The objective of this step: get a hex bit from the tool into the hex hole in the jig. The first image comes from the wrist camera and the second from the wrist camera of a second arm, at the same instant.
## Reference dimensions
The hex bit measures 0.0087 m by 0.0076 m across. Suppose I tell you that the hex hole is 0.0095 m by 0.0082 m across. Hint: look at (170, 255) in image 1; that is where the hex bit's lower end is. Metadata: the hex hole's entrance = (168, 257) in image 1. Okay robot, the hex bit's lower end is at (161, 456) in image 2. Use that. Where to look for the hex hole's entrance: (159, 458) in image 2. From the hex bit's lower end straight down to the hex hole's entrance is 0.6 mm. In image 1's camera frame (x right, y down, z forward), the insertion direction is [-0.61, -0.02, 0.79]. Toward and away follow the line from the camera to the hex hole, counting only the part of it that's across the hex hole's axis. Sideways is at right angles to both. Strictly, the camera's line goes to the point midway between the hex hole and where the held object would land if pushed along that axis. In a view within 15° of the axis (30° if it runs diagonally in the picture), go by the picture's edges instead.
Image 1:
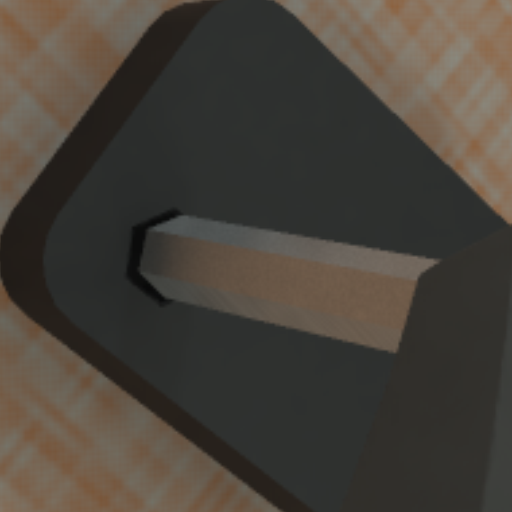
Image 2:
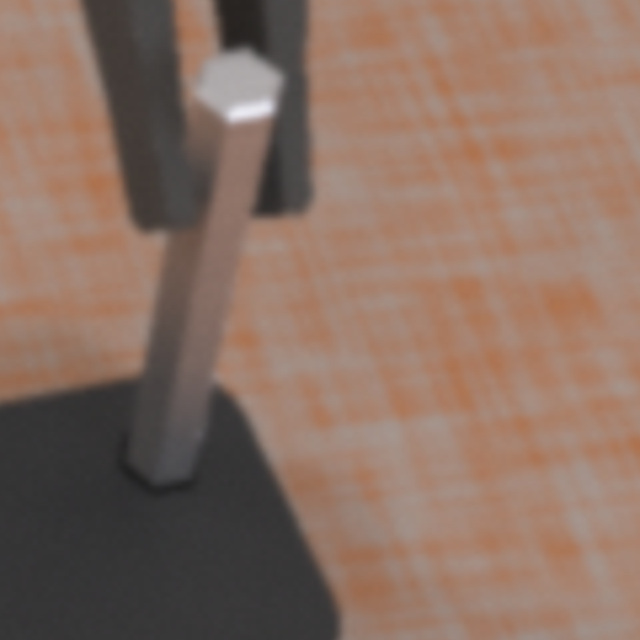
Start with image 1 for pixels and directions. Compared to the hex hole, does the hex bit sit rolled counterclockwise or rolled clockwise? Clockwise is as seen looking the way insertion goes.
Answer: Clockwise

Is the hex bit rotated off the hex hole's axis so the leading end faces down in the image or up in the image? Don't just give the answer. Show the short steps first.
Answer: Leading end at (170, 255)
30 mm back along its center line: (350, 293)
If it were straight, that would be at (323, 269)
The difference has a component of 21.3 px down in the image
At about 10.98 px/mm, that's 21.3 / 10.98 = 1.9 mm
Its tail end leans asin(1.9 / 30) = 4° that way, so its leading end points up in the image
=> Up

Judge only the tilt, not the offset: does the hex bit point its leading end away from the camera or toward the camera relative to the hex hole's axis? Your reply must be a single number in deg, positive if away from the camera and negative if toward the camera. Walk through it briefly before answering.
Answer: Leading end at (170, 255)
30 mm back along its center line: (350, 293)
If it were straight, that would be at (323, 269)
The difference has a component of 29.9 px away from the camera
At about 9.3 px/mm, that's 29.9 / 9.3 = 3.2 mm
Its tail end leans asin(3.2 / 30) = 6° that way, so its leading end points toward the camera
=> -6

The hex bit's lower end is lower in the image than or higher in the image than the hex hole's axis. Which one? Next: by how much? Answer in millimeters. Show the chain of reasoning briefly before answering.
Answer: Leading end at (170, 255), hex hole at (168, 257)
Gap along the axis ≈ 0.6 mm
Pushed straight in, it lands at (168, 255)
Its miss has a component of 1.9 px up in the image
Scale that way ≈ 9.61 px/mm
Offset = 1.9 / 9.61 = 0.2 mm
=> Higher, 0.2 mm
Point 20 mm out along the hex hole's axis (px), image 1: (265, 266)
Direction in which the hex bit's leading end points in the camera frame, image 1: [-0.68, -0.10, 0.72]
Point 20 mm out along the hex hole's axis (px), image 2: (199, 359)
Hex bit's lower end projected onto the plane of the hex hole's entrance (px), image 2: (160, 459)
